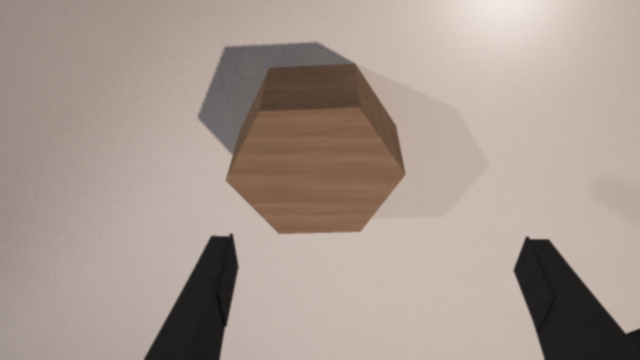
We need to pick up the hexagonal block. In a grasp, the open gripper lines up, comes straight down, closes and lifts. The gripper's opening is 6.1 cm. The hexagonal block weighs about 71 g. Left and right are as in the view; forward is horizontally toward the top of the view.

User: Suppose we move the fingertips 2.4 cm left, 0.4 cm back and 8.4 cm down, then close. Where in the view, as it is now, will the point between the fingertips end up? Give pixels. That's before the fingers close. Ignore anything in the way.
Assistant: [293, 85]

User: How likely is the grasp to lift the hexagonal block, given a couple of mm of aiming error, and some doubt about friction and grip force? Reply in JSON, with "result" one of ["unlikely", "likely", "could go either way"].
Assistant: {"result": "unlikely"}

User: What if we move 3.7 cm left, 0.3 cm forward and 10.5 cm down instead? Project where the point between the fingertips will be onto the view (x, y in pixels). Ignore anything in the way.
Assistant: [262, 42]

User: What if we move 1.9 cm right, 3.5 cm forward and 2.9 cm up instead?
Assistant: [572, 237]
